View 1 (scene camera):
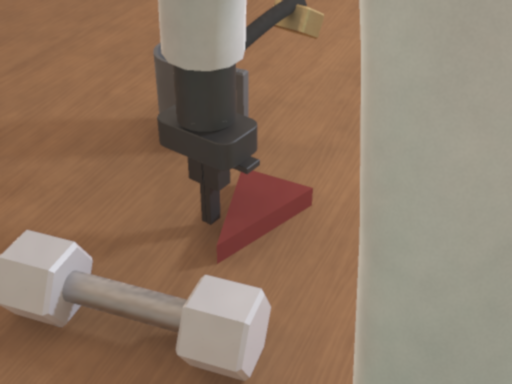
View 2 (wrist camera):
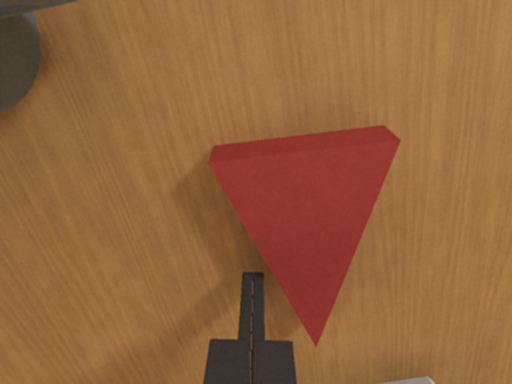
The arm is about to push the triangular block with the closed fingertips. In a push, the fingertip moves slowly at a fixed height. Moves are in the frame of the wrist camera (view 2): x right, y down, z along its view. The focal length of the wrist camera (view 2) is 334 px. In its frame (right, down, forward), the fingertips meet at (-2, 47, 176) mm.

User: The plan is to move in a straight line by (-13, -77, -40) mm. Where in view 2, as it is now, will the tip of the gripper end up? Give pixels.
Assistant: (220, 116)

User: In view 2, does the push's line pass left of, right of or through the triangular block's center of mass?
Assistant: Left of it

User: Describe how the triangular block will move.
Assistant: It slides, and turns clockwise by about 10° (seen from above).
